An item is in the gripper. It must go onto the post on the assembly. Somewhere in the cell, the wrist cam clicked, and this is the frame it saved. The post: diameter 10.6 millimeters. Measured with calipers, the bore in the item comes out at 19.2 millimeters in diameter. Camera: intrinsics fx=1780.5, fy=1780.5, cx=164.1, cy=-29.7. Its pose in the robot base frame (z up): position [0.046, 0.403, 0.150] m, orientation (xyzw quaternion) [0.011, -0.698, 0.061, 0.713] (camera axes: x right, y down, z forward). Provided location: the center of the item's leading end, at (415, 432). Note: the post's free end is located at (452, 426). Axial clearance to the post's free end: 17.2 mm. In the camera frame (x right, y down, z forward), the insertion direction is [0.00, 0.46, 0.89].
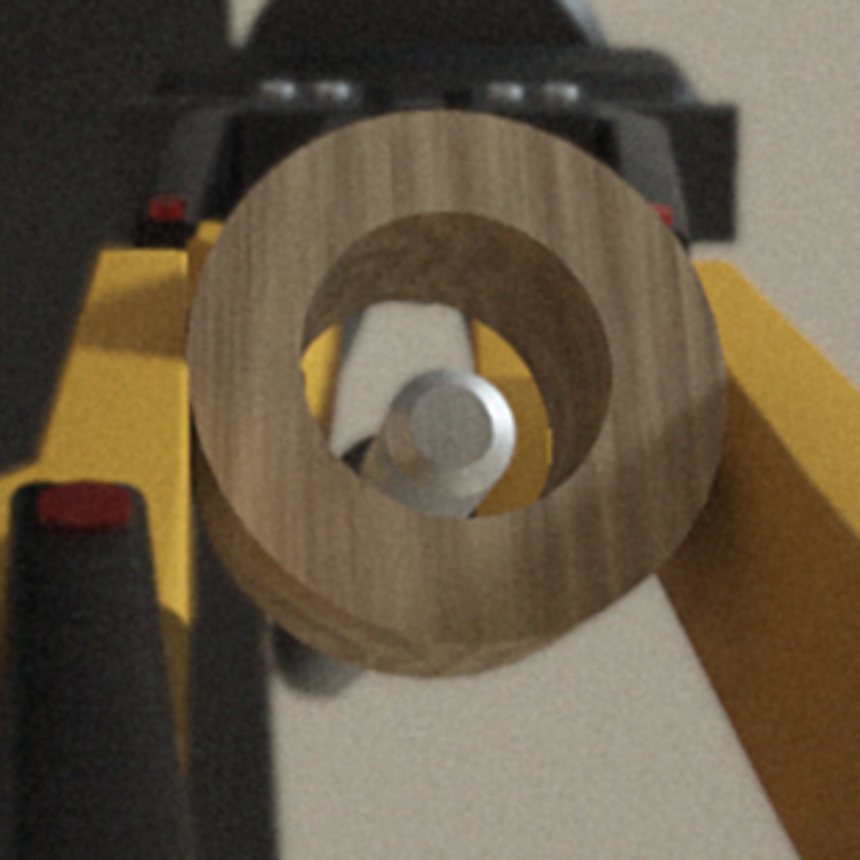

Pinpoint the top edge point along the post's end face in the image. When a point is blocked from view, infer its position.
(449, 384)

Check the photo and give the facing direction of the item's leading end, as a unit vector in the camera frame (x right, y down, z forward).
[0.00, 0.46, 0.89]

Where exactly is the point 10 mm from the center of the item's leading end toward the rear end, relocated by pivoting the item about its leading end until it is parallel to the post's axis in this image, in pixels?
(434, 397)

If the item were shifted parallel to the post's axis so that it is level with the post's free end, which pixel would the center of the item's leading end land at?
(388, 481)

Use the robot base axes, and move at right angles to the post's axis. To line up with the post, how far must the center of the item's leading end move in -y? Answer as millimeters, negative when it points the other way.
3.7

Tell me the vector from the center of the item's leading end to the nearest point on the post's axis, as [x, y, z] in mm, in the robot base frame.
[-1.5, -3.7, 5.7]

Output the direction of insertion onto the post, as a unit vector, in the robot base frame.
[-0.93, 0.37, -0.01]

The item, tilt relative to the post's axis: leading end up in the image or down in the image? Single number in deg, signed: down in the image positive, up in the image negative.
0.0

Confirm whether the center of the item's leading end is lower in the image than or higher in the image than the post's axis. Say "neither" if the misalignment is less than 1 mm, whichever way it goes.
Lower

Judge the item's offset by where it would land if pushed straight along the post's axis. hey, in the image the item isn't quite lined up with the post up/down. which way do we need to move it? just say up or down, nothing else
up
